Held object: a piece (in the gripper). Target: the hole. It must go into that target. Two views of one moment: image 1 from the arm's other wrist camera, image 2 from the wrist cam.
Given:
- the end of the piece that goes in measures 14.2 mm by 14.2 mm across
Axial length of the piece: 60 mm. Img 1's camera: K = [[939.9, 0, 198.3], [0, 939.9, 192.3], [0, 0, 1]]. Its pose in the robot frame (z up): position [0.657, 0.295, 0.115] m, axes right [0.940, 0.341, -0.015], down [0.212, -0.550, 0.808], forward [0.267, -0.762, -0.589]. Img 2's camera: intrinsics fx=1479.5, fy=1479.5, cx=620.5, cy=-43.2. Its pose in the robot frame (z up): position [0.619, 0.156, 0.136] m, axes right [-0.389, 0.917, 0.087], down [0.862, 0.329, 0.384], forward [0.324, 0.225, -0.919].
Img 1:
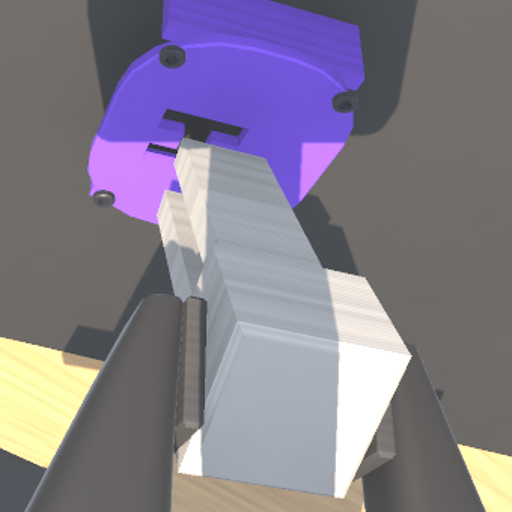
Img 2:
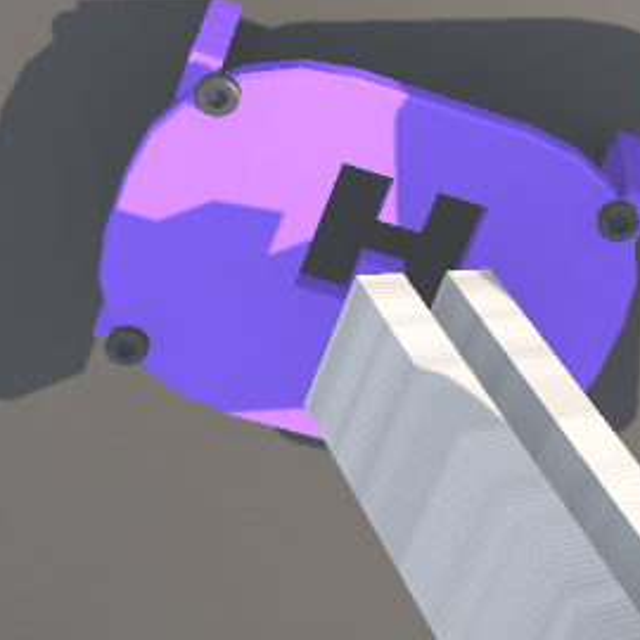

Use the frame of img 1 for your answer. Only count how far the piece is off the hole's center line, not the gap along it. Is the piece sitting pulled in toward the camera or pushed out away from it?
Pulled in toward the camera, 1.2 mm.
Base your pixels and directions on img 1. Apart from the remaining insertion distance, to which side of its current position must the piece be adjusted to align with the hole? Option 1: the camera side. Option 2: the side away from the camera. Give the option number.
2
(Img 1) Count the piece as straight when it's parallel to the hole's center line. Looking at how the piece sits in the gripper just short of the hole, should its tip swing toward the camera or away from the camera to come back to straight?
Its tip should swing 29° toward the camera.
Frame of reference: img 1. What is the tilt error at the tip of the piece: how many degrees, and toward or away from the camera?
29° away from the camera
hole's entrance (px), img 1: (193, 144)
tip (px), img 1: (210, 186)
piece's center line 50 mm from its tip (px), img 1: (276, 366)
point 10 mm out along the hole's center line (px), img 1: (192, 192)
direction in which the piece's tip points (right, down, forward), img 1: [-0.14, -0.42, 0.90]
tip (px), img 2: (398, 335)
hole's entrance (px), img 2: (390, 247)
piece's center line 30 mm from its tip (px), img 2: (568, 592)
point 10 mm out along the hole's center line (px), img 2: (384, 309)
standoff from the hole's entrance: 9.8 mm
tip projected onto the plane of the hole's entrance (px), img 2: (403, 272)
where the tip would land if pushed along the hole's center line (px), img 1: (211, 140)
